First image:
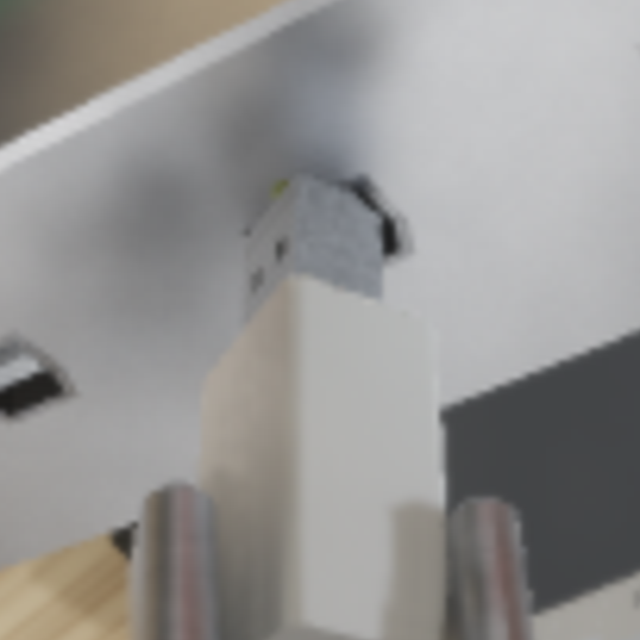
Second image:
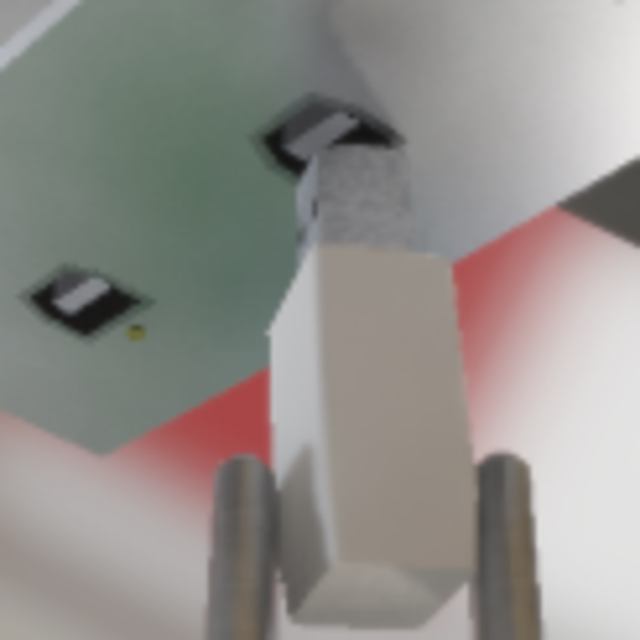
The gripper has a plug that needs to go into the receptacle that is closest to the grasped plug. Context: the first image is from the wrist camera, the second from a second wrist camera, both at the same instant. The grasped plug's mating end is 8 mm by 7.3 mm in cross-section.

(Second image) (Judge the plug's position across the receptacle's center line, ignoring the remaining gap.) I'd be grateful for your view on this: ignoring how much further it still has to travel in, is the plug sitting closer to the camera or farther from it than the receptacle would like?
farther

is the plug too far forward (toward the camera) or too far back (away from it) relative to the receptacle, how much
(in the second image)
too far back, 2.6 mm

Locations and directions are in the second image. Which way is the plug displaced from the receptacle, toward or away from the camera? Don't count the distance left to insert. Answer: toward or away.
away

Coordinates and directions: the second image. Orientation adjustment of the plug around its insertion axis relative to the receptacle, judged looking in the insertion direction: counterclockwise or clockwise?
clockwise

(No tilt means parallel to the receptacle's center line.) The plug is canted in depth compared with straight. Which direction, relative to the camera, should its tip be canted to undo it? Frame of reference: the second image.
Away from the camera

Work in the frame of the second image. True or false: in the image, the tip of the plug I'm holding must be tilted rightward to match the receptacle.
True

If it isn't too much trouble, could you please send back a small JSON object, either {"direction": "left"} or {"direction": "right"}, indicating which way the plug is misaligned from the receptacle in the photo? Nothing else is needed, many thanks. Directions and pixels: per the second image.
{"direction": "right"}

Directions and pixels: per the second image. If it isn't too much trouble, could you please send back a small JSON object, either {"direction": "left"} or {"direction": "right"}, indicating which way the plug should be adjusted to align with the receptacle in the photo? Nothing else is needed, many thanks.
{"direction": "left"}

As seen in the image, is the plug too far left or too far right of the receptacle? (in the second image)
Too far right
